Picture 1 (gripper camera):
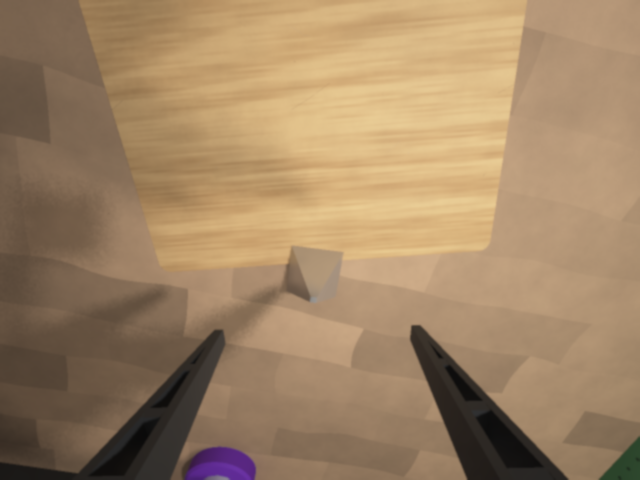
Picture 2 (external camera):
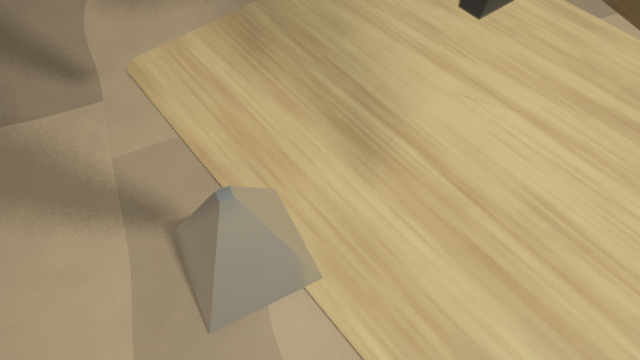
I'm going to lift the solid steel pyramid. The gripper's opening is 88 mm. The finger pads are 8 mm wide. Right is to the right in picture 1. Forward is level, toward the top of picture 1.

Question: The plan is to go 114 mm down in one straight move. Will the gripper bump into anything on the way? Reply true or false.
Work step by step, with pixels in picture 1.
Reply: Path of the gripper's tip: (317, 334) to (318, 246)
Height above the table: 136 mm to 23 mm
Nothing is in the way.
Answer: false
